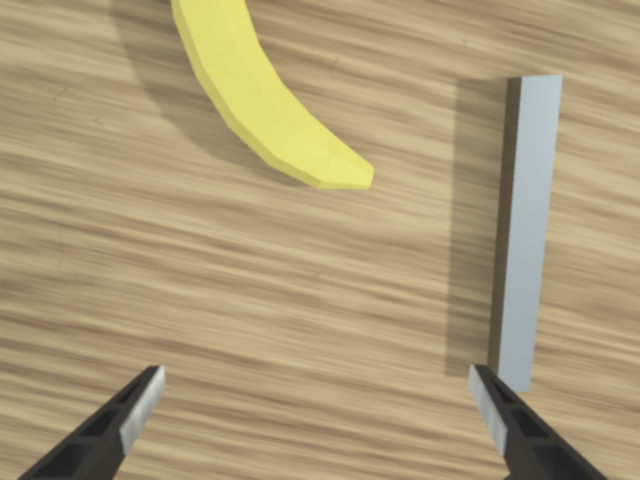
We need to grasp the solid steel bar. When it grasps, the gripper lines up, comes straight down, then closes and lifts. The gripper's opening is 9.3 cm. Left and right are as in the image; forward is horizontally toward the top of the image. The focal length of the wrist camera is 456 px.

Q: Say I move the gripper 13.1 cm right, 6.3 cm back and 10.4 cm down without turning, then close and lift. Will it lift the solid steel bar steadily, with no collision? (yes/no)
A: no

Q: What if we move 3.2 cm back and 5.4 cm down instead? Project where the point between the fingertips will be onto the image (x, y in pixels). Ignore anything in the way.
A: (320, 367)

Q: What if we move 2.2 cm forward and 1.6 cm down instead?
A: (317, 288)

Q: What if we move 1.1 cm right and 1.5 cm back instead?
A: (351, 417)

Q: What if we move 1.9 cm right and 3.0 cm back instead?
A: (374, 456)
